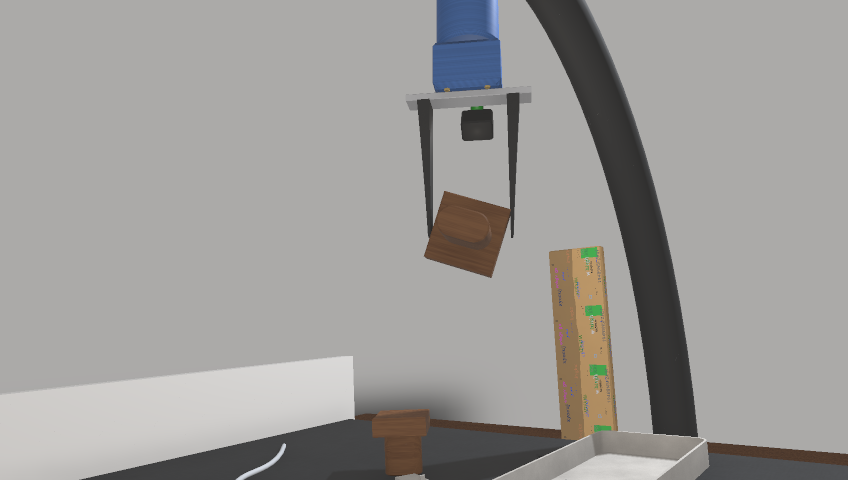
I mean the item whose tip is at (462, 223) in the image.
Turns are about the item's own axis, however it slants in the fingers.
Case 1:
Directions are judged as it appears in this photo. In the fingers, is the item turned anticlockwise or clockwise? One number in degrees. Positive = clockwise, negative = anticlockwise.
18
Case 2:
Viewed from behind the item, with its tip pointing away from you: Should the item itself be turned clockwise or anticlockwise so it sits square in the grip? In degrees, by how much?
Clockwise, 18 degrees
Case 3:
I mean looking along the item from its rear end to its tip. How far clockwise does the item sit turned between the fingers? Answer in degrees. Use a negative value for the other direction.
-18
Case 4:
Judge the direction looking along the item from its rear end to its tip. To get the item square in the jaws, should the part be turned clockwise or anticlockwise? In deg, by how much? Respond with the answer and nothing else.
Clockwise, 18 degrees
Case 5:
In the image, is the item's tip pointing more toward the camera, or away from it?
Toward
